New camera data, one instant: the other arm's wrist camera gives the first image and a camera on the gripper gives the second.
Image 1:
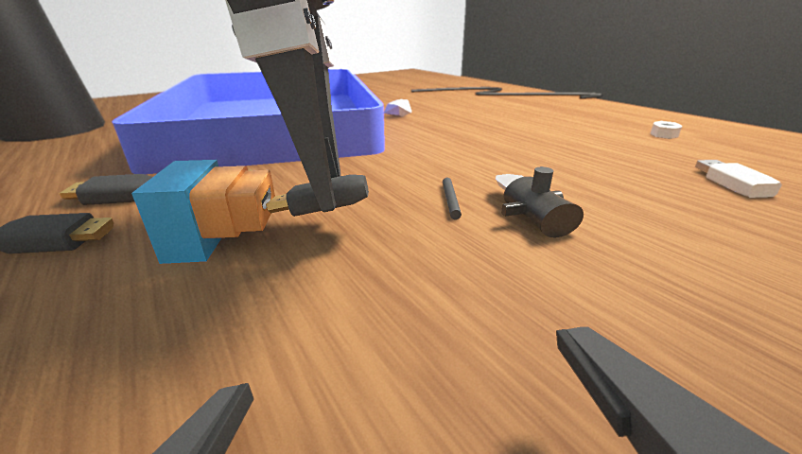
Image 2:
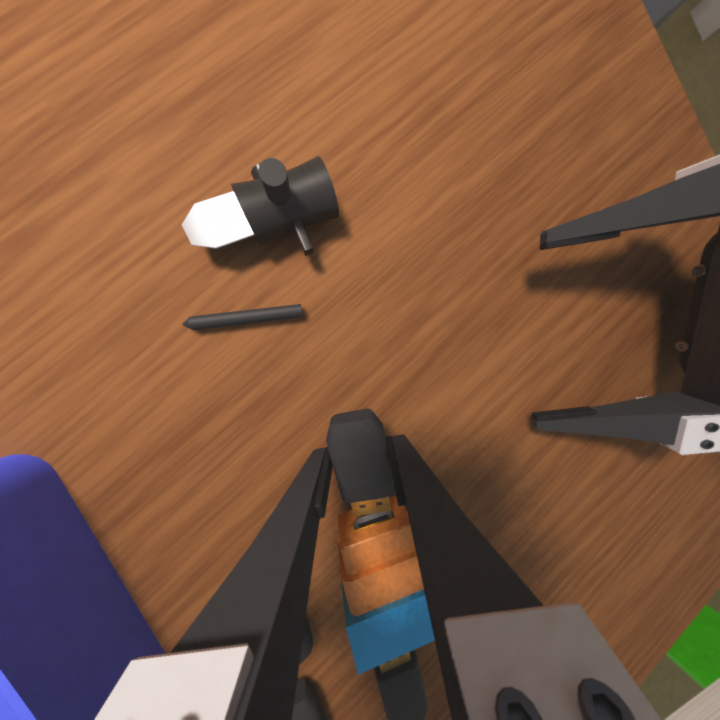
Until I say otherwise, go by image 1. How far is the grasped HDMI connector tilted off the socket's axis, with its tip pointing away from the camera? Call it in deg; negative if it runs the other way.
4

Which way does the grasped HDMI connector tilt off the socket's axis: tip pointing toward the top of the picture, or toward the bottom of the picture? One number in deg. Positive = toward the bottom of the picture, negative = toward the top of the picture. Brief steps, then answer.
Tip at (271, 205)
30 mm back along its center line: (343, 190)
If it were straight, that would be at (345, 201)
The difference has a component of 11.5 px toward the top of the picture
At about 2.44 px/mm, that's 11.5 / 2.44 = 4.7 mm
Its back end leans asin(4.7 / 30) = 9° that way, so its tip points toward the bottom of the picture
Final answer: 9

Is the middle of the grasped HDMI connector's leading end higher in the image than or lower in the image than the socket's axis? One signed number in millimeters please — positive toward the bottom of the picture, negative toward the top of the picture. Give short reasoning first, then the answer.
Tip at (271, 205), socket at (266, 198)
Gap along the axis ≈ 1.8 mm
Pushed straight in, it lands at (267, 205)
Its miss has a component of 6.4 px toward the bottom of the picture
Scale that way ≈ 2.45 px/mm
Offset = 6.4 / 2.45 = 2.6 mm
Final answer: 2.6

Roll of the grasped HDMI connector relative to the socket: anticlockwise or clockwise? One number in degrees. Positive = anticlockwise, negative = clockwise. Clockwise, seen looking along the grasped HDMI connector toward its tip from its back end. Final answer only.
-12

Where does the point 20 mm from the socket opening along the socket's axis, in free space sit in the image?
(316, 196)

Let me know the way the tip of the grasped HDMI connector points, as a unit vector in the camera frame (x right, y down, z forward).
[-0.98, 0.20, 0.01]

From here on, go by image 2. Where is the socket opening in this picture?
(372, 518)

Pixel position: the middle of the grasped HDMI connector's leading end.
(372, 508)

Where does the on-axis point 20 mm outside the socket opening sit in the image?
(360, 468)

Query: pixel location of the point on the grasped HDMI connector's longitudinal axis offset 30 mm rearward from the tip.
(356, 440)

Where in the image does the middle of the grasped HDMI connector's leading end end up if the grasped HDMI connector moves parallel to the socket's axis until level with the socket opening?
(373, 513)
